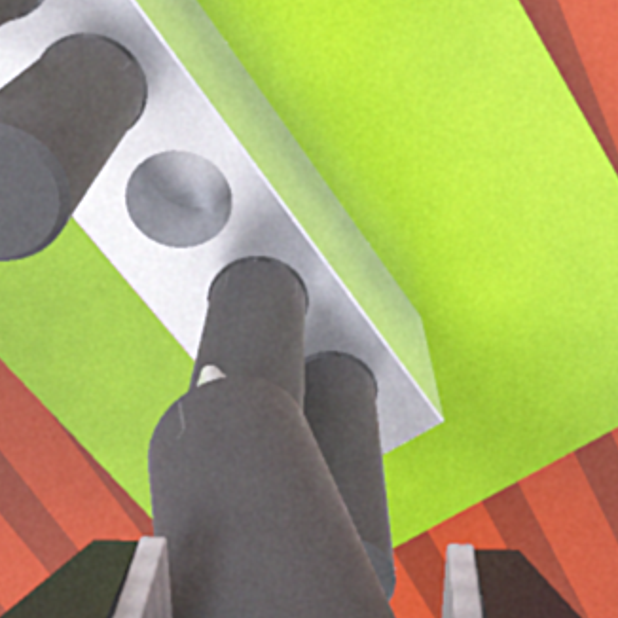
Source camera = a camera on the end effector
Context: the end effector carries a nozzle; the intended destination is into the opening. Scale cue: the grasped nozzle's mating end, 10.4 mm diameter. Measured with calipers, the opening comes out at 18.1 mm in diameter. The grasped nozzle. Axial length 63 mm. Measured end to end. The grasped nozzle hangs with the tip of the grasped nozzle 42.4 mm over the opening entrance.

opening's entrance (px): [178, 200]

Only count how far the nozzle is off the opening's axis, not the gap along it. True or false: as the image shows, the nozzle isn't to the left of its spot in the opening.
True

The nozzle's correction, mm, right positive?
-11 mm

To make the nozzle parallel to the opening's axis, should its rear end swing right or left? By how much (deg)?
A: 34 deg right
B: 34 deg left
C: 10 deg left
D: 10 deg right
C

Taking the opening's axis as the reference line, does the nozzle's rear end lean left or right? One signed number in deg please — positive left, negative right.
-10
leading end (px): [209, 373]
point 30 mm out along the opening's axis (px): [146, 285]

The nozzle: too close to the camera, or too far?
Too far

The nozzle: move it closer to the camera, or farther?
Closer
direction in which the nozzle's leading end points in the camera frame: [-0.30, -0.20, 0.93]

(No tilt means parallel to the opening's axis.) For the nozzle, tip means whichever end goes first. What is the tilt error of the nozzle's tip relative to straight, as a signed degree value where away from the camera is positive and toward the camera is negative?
+12°

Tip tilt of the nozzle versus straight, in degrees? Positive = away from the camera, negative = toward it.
+12°
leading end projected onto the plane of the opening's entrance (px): [238, 231]
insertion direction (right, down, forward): [-0.06, -0.34, 0.94]
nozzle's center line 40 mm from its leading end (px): [266, 585]
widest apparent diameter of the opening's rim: 108 px
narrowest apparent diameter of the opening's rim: 97 px
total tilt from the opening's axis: 16 deg
